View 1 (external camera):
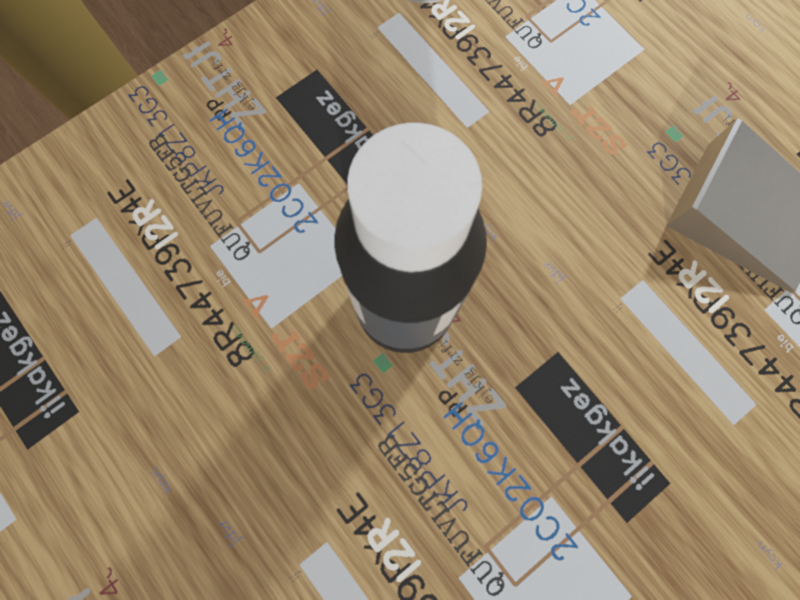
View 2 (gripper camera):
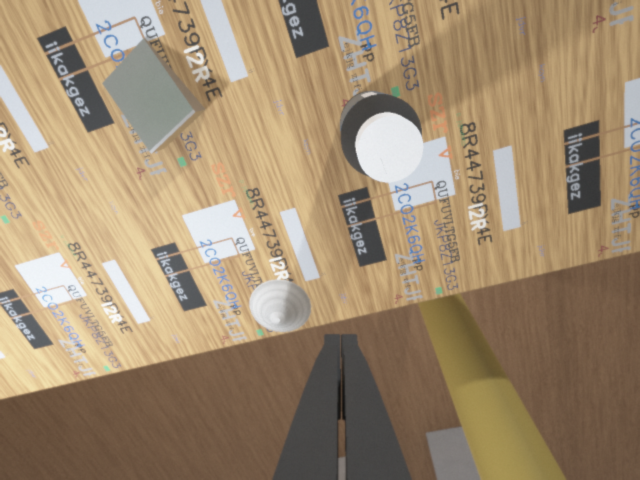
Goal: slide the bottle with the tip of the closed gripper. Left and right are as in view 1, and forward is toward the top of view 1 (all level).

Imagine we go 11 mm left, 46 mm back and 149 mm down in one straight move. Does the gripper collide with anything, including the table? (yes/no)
yes
